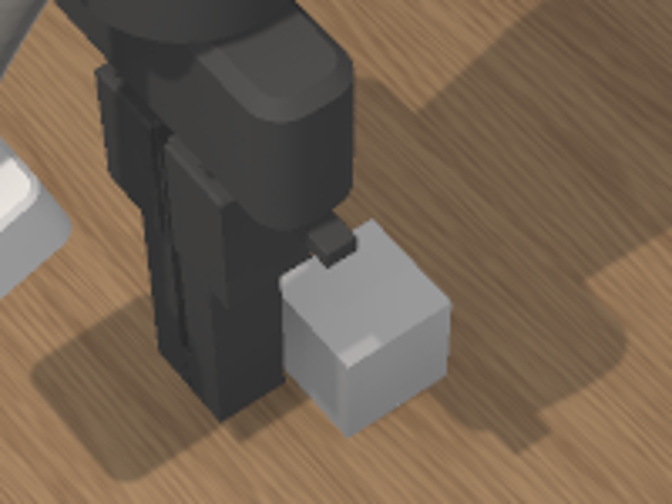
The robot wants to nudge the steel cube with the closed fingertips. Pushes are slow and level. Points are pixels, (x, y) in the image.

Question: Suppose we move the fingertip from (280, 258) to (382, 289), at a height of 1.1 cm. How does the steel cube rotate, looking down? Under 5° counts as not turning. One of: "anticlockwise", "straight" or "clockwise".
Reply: clockwise
